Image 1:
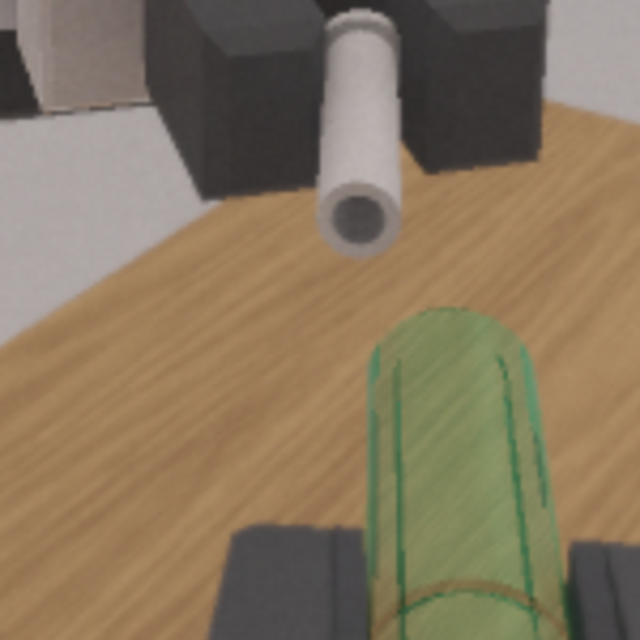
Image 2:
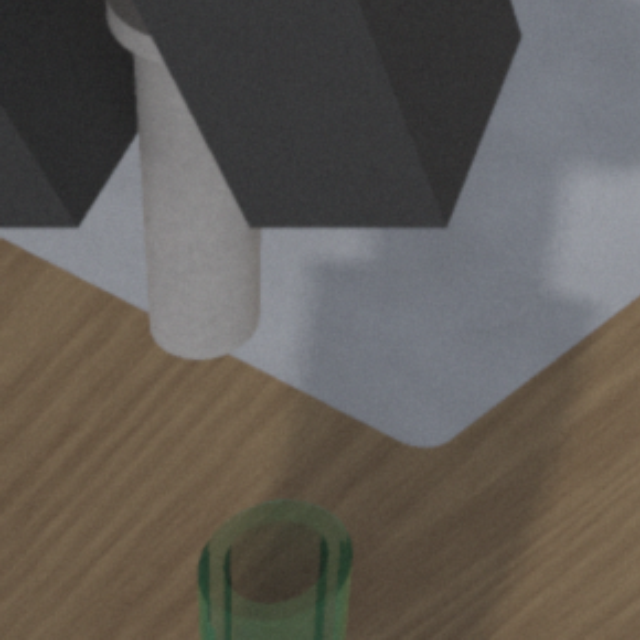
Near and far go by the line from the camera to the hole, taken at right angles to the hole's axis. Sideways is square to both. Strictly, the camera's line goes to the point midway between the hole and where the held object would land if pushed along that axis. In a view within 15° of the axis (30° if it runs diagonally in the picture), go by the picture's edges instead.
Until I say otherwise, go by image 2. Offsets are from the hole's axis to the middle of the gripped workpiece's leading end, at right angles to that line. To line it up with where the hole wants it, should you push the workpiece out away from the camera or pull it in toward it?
Pull in
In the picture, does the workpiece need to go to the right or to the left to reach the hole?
It needs to go to the right.
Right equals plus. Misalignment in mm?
-5.0 mm
